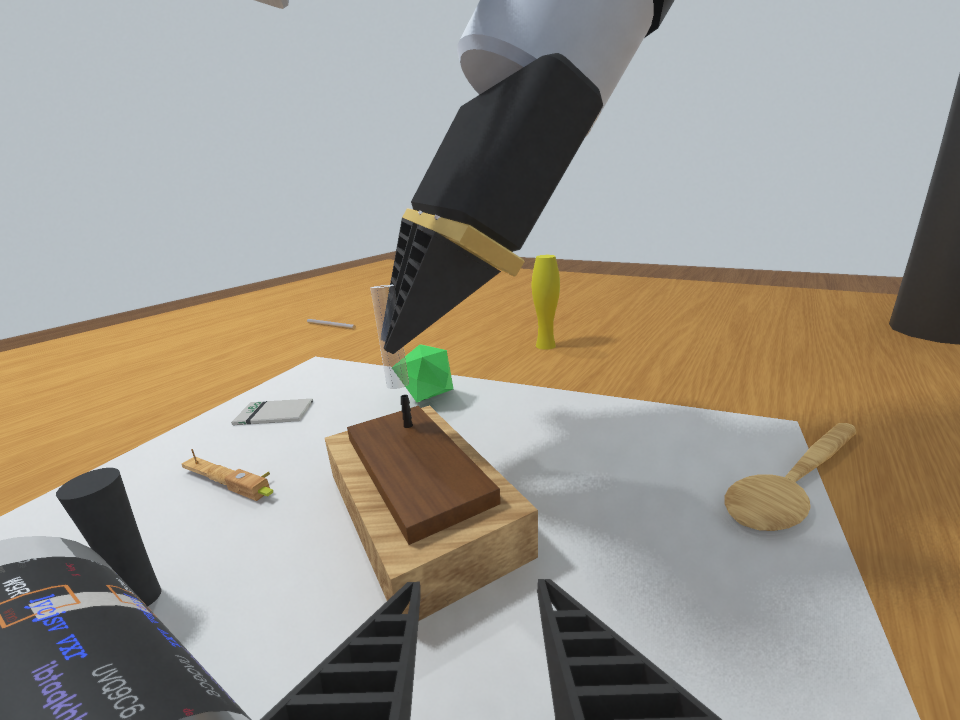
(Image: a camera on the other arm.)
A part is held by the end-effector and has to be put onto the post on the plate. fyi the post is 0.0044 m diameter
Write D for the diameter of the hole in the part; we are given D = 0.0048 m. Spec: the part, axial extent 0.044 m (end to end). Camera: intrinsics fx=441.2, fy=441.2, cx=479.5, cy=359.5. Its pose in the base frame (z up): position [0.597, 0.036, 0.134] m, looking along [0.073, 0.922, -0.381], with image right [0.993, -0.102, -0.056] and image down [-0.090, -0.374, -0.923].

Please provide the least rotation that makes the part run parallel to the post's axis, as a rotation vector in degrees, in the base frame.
[7, 2, 0]
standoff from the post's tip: 5.1 mm
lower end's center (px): [398, 385]
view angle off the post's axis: 64.0°
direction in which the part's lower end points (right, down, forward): [0.10, 0.96, 0.27]
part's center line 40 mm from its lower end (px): [383, 296]

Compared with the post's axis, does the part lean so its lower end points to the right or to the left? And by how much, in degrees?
right, 1.0°

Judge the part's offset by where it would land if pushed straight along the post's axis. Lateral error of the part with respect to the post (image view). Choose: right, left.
Left

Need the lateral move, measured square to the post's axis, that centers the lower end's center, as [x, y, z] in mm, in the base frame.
[2.2, -1.2, 0.0]

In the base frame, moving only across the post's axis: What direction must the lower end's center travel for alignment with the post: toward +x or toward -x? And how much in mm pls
+x, 2.2 mm

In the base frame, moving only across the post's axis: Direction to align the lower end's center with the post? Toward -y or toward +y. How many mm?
-y, 1.2 mm
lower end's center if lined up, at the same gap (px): [402, 386]

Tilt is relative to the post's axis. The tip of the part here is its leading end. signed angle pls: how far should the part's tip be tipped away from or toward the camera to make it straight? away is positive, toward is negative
+7.3°

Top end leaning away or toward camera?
away
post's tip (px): [404, 396]
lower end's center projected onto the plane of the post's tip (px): [399, 395]

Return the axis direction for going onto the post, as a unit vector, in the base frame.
[0.00, 0.00, -1.00]

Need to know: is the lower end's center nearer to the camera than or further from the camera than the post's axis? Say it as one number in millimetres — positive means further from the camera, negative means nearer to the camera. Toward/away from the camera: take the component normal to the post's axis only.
1.4
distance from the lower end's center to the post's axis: 2.5 mm
